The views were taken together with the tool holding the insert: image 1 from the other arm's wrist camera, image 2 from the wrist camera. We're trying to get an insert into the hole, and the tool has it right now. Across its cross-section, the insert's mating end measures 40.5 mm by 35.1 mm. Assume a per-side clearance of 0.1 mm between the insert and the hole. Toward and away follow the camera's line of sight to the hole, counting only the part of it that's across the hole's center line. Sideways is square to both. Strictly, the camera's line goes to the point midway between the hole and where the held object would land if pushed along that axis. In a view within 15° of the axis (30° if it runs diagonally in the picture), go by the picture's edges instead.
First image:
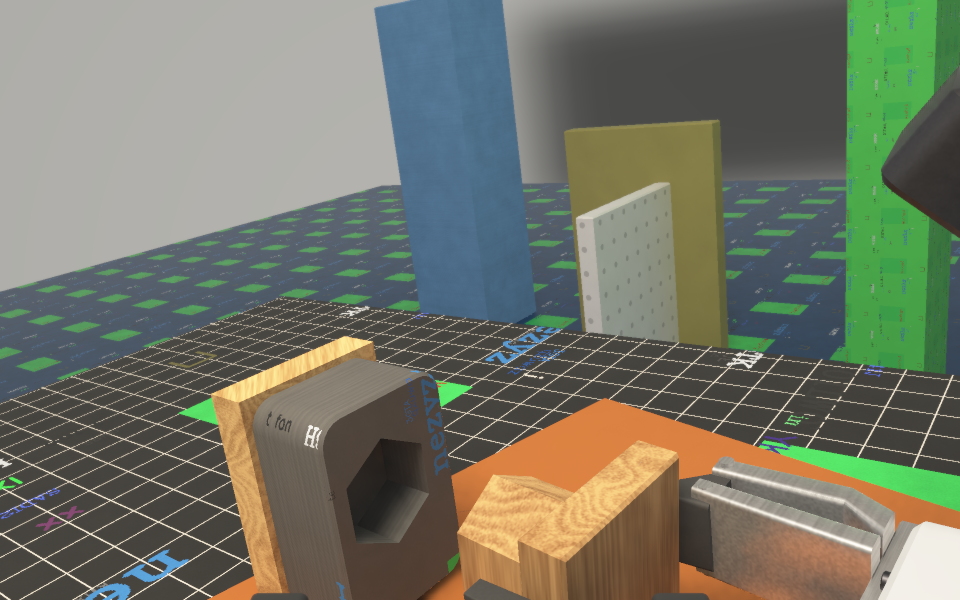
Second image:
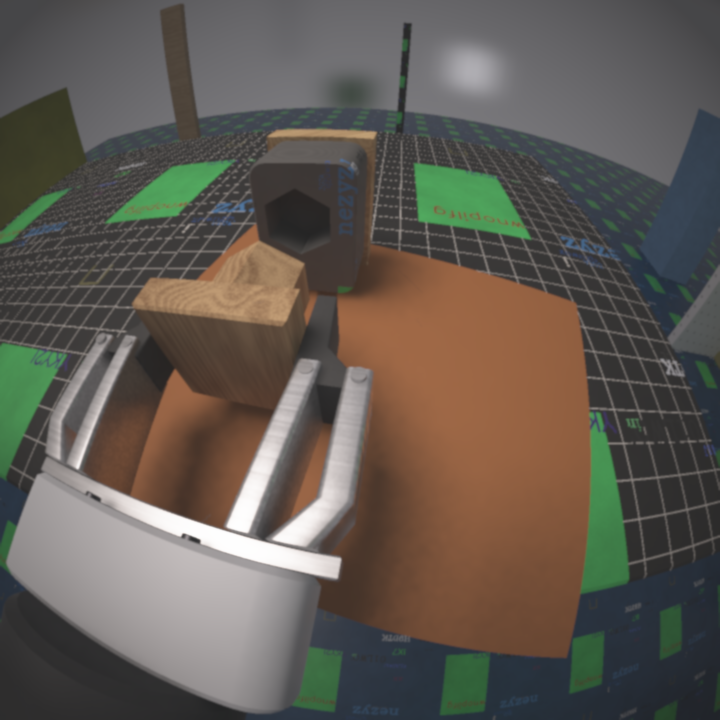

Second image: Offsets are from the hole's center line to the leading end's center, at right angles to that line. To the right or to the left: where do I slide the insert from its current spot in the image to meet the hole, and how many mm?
To the left, 1.3 mm
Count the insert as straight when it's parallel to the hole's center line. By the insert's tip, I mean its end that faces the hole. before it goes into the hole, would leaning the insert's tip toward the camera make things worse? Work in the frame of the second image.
yes
